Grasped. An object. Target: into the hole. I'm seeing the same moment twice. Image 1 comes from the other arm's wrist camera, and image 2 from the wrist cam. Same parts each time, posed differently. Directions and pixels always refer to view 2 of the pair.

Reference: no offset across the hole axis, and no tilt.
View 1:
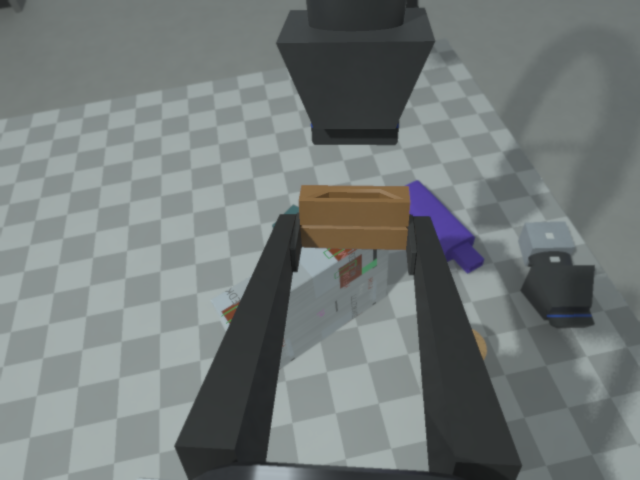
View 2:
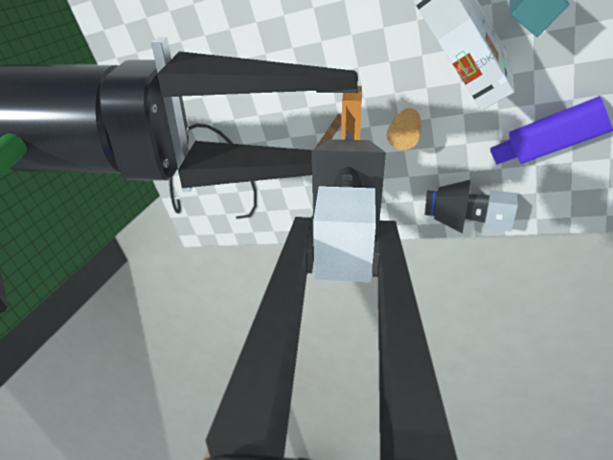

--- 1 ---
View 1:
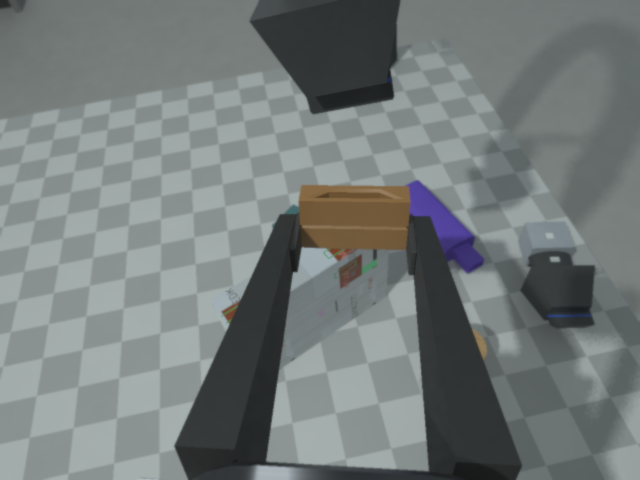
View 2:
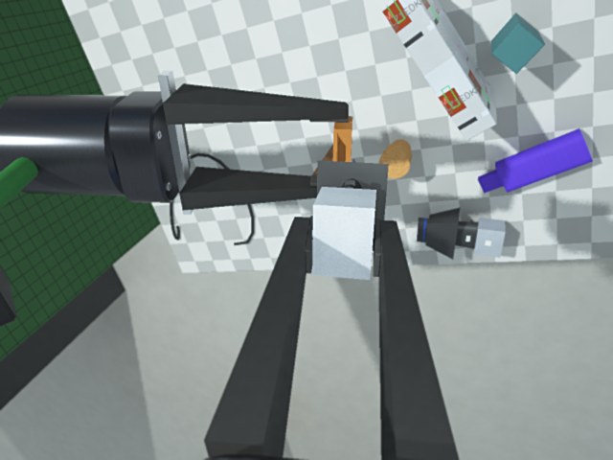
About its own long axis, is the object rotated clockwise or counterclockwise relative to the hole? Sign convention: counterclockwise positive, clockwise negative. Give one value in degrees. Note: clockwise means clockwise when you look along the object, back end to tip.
0.0

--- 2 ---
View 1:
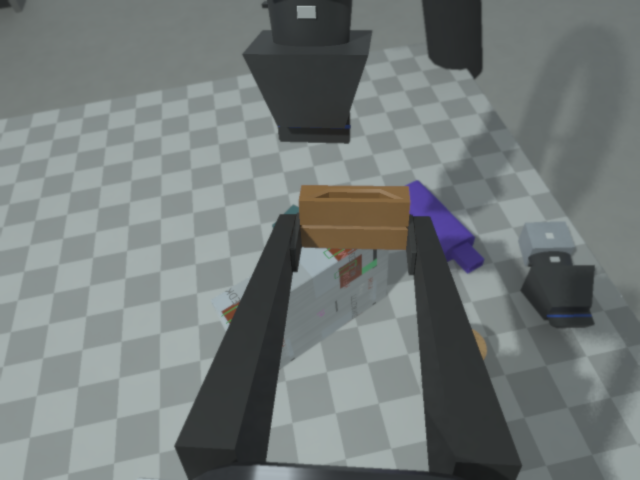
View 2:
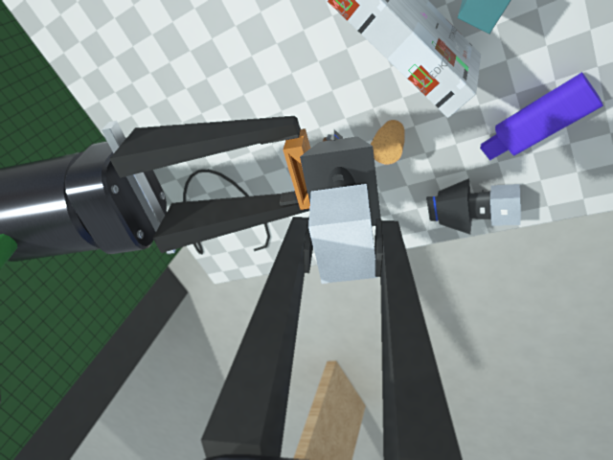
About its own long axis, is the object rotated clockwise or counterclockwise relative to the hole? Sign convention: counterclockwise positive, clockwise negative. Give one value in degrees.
-2.8

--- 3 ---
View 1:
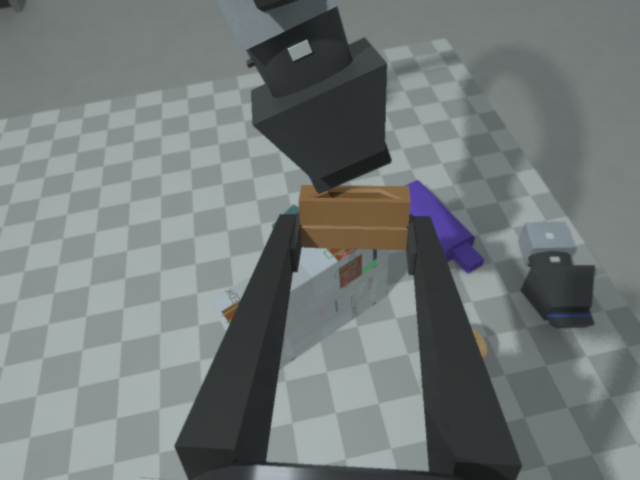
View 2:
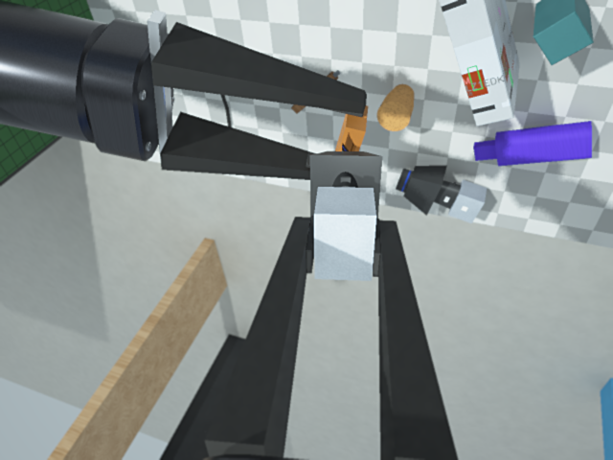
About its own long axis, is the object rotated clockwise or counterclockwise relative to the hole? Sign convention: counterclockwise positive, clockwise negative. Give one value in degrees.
12.7

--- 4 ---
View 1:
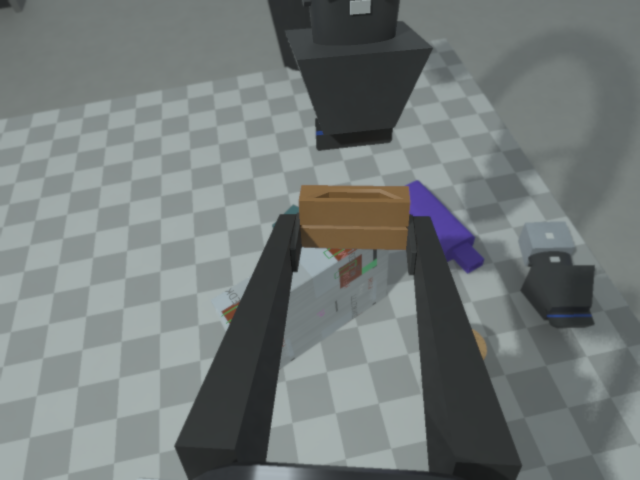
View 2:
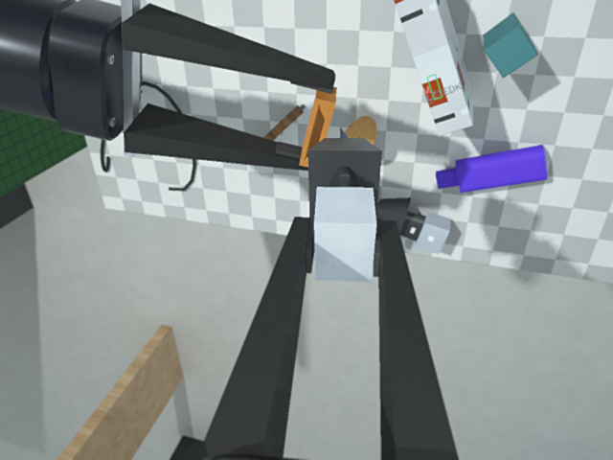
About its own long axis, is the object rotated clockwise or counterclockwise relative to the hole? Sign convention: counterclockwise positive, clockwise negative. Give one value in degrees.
14.1

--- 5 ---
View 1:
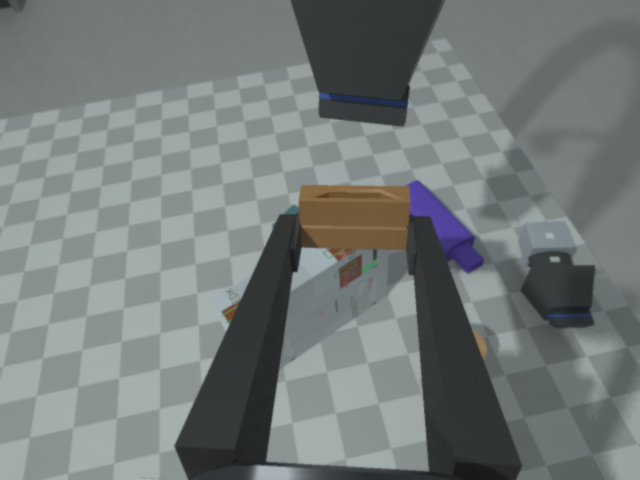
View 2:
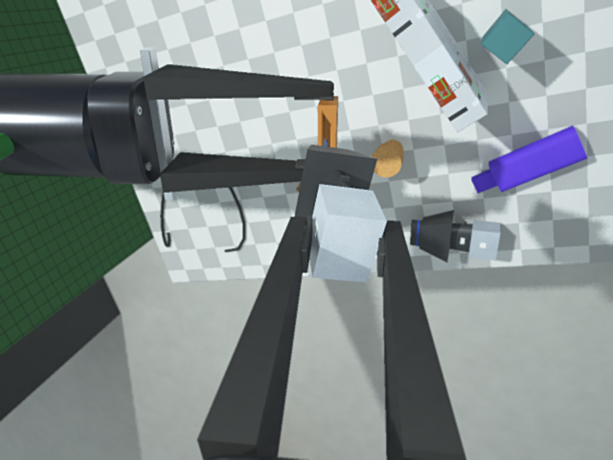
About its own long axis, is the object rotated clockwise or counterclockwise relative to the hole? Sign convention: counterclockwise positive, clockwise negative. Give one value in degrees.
-10.8
